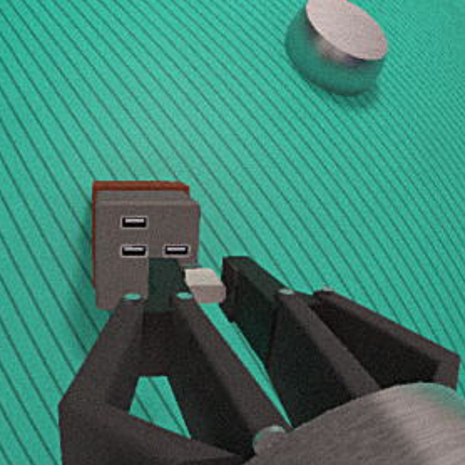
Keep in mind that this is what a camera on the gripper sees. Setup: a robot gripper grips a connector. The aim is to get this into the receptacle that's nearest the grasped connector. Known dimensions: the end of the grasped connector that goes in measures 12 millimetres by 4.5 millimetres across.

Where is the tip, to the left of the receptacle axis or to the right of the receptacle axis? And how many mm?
0.0 mm
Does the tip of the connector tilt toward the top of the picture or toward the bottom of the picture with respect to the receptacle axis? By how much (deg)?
0.0°
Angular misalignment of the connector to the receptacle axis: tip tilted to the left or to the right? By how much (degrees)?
left, 0.1°
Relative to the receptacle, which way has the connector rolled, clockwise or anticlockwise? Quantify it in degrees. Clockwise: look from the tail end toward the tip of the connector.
0.0°
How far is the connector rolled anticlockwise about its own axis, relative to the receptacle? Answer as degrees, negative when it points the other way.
0.0
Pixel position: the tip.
x=187, y=268
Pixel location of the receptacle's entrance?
x=176, y=250
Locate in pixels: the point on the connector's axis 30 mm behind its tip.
x=202, y=292
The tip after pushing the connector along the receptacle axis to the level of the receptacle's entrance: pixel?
x=176, y=250
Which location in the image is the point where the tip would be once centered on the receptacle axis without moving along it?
x=187, y=268
